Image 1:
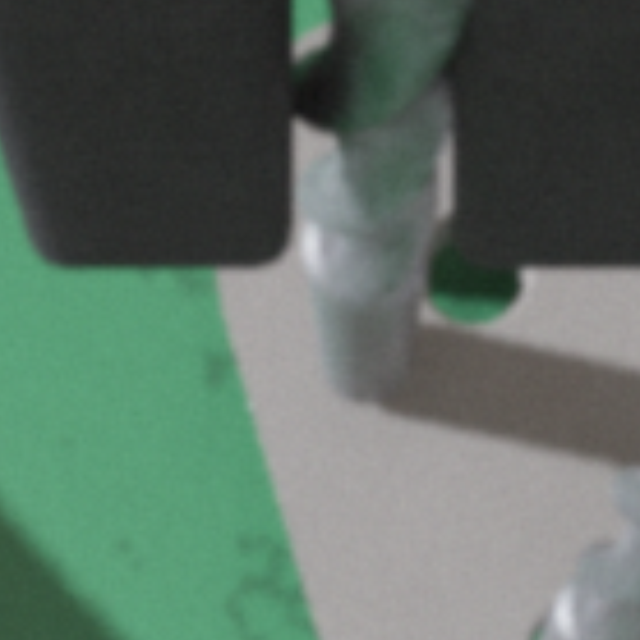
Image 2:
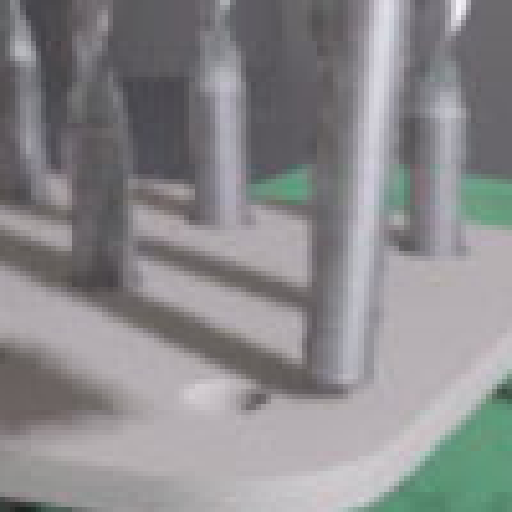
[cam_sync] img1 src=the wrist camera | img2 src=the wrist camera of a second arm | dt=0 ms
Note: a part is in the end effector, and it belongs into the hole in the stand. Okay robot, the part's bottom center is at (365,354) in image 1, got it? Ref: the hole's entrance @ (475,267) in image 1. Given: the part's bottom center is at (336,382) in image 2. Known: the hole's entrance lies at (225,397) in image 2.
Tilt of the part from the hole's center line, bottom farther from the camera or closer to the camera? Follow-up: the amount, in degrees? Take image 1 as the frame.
Farther, 9°
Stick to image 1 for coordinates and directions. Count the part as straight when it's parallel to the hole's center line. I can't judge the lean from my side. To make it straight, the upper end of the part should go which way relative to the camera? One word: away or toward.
away
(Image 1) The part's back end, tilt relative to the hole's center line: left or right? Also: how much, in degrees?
Right, 1°
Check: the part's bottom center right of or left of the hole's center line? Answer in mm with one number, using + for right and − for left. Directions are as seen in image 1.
-7.2
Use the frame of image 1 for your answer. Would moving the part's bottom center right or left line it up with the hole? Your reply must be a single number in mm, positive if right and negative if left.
+7.2
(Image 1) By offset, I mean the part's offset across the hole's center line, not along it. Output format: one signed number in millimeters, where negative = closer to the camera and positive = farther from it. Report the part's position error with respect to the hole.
-6.7
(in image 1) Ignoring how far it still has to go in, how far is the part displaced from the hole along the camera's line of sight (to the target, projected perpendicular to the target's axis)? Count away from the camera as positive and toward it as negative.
-6.7 mm
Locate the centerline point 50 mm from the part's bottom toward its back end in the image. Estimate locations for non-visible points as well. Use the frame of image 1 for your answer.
(369,177)
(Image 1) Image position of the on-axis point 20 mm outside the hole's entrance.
(493,138)
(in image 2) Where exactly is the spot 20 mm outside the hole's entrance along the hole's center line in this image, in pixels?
(216,172)
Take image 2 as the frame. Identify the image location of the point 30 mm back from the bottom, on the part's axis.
(370,31)
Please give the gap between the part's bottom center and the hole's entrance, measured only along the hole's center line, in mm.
1.6 mm
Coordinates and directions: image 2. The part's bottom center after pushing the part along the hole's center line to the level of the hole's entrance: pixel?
(336,398)
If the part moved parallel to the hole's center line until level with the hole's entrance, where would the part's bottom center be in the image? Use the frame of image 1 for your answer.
(365,362)
